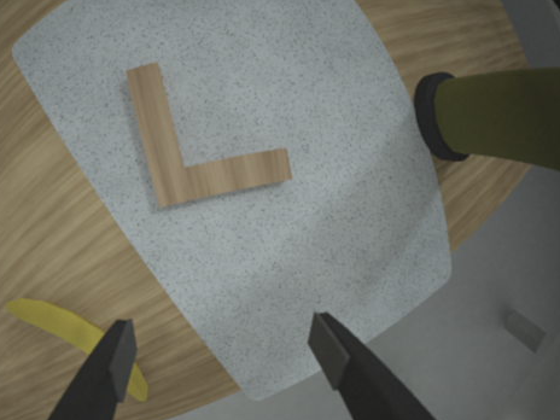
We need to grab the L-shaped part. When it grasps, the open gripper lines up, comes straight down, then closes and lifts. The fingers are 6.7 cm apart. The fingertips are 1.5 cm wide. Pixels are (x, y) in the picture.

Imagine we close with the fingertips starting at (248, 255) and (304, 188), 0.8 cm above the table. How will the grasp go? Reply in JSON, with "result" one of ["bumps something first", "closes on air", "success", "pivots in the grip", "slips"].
{"result": "closes on air"}
